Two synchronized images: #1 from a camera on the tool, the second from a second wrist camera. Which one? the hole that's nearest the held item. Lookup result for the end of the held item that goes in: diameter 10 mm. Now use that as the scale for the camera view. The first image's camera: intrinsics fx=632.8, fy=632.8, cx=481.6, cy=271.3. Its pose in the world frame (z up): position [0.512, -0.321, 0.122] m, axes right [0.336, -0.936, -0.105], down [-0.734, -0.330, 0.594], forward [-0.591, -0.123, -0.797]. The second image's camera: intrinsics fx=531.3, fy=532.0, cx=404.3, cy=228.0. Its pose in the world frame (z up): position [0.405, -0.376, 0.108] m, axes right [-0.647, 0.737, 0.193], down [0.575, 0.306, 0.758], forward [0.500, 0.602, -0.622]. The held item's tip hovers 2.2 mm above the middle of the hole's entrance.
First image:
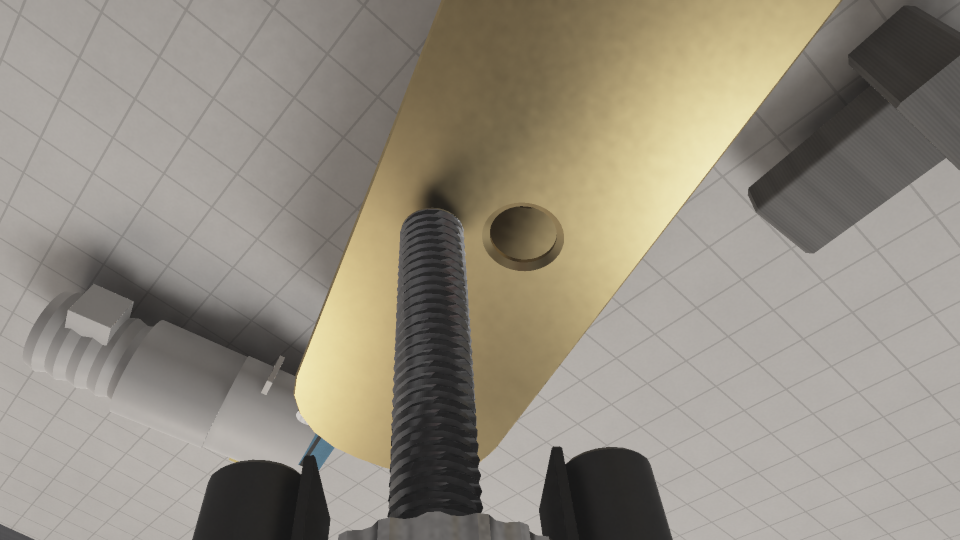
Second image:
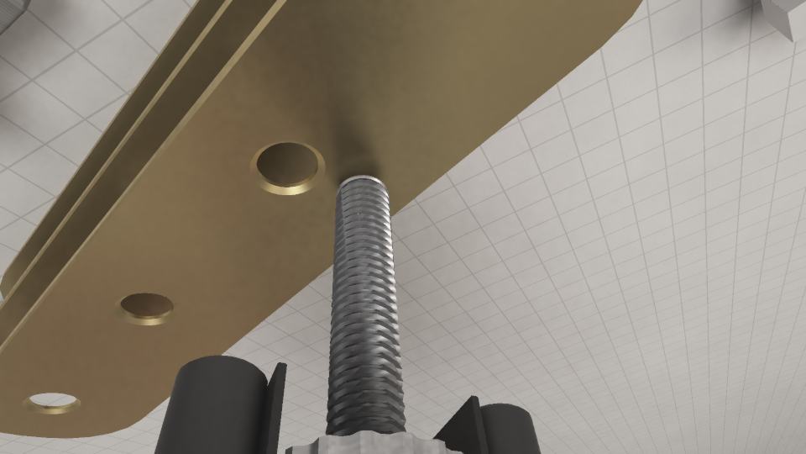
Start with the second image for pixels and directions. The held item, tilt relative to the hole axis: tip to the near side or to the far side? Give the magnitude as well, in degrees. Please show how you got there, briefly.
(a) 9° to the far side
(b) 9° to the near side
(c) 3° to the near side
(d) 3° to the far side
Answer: If it were straight, the held item would be seen about 47° from end-on
It's seen about 38° from end-on
Its tail end leans 47 - 38 = 9° to the near side, so its tip points to the far side
Final answer: a
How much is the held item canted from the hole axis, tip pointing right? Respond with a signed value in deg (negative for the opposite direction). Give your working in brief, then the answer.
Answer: Tip at [362, 194]
30 mm back along its center line: [364, 324]
If it were straight, that would be at [391, 338]
The difference has a component of 25.8 px left
At about 6.79 px/mm, that's 25.8 / 6.79 = 3.8 mm
Its tail end leans asin(3.8 / 30) = 7° that way, so its tip points right
Final answer: 7
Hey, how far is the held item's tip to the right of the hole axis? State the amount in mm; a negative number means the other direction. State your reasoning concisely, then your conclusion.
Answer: Tip at [362, 194], hole at [288, 169]
Gap along the axis ≈ 2.2 mm
Pushed straight in, it lands at [361, 186]
Its miss has a component of 69.7 px right
Scale that way ≈ 5.53 px/mm
Offset = 69.7 / 5.53 = 12.6 mm
Final answer: 12.6
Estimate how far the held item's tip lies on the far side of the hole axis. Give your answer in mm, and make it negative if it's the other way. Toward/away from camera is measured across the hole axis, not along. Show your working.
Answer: The second image: tip at [362, 194], hole at [288, 169]
The first image: tip at [431, 231], hole at [522, 238]
Let g be the gap along the axis, d the offset away from the second image's camera, and s the offset to the right in the second image
s ≈ 12.6 mm
In the second image it looks 5.5 mm out along the axis: 0.69 g + 0.72 d - 0.07 s = 5.5
In the first image it looks 0.3 mm out along the axis: 0.55 g - 0.77 d + 0.33 s = 0.3
Solving: g = 2.3 mm, d = 6.7 mm
Final answer: 6.7
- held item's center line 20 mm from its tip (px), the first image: [433, 325]
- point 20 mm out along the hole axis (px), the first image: [514, 320]
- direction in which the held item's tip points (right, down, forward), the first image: [-0.07, -0.67, 0.74]
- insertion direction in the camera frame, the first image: [0.10, -0.59, 0.80]
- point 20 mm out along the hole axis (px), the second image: [295, 259]
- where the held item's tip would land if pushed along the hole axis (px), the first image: [434, 223]
